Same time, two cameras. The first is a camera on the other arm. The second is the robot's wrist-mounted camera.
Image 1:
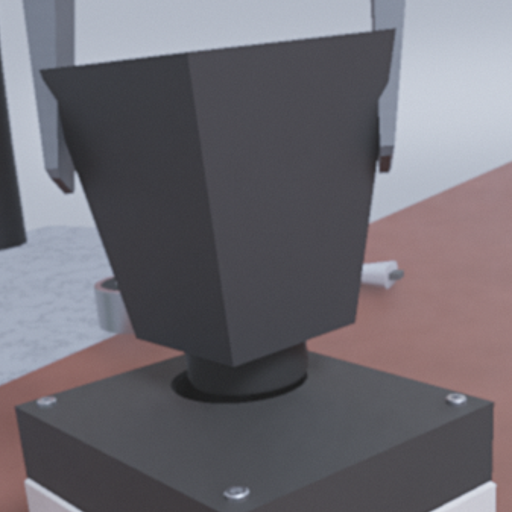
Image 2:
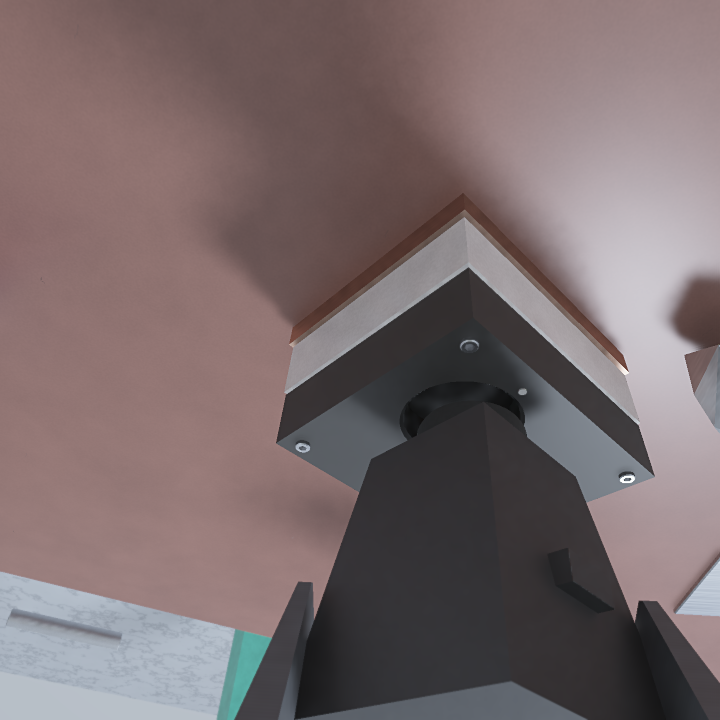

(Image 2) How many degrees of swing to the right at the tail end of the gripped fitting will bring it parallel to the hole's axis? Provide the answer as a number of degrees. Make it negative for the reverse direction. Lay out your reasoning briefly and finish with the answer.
Tip at x=470, y=433
50 mm back along its center line: x=477, y=629
If it were straight, that would be at x=485, y=629
The difference has a component of 8.2 px to the left
At about 5.0 px/mm, that's 8.2 / 5.0 = 1.6 mm
Its tail end leans asin(1.6 / 50) = 2° that way, so its tip points to the right
Answer: 2

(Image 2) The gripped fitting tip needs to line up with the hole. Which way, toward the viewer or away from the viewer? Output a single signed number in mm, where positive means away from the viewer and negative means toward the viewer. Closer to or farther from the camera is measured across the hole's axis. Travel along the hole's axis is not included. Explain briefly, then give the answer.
Image 2: tip at x=470, y=433, hole at x=461, y=423
Image 1: tip at x=248, y=374, hole at x=239, y=379
Let g be the gap along the axis, d the offset away from image 2's camera, and s the offset to the right in image 2
s ≈ 2.3 mm
In image 2 it looks 2.9 mm out along the axis: 0.78 g + 0.62 d - 0.01 s = 2.9
In image 1 it looks 0.8 mm out along the axis: 0.94 g - 0.33 d + 0.01 s = 0.8
Solving: g = 1.7 mm, d = 2.5 mm
Answer: -2.5
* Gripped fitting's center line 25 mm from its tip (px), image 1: x=237, y=269
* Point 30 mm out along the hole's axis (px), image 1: x=228, y=252
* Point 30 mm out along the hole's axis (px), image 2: x=467, y=527
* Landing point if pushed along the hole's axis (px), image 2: x=470, y=428
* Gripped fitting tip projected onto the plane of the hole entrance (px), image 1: x=249, y=381
